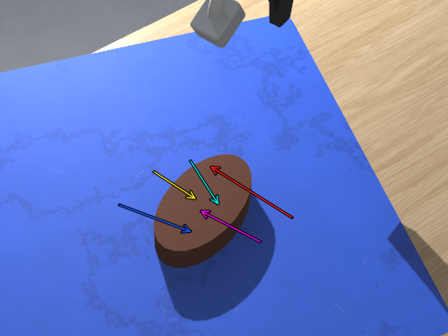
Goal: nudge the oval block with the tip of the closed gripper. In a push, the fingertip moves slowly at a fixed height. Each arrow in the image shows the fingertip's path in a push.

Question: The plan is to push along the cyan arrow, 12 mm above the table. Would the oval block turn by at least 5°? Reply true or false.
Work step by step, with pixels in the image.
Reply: The push goes from (190, 160) to (217, 203).
In the image, it goes mostly down.
The center of mass is at (203, 209).
The push's line passes right of the center of mass.
Pushing down, right of the center of mass, turns it clockwise.
Answer: true
